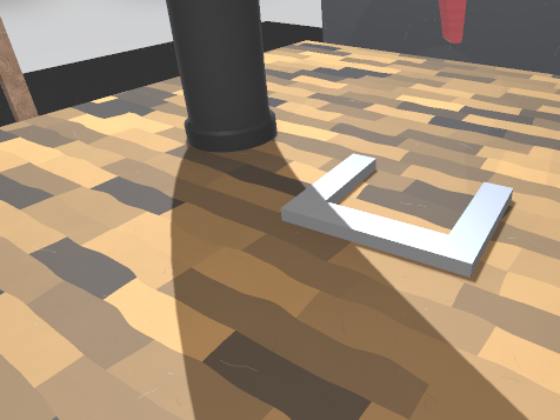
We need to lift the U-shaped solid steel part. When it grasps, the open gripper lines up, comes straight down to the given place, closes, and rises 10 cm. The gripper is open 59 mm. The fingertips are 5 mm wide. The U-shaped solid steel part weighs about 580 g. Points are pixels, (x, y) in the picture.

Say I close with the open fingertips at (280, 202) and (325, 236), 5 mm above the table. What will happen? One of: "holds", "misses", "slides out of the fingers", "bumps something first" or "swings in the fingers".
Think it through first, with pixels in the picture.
Way in: clear.
The fingers overlap it by 6 mm from their tips.
They meet a corner or a slope.
That's too steep for friction to hold.
Answer: slides out of the fingers
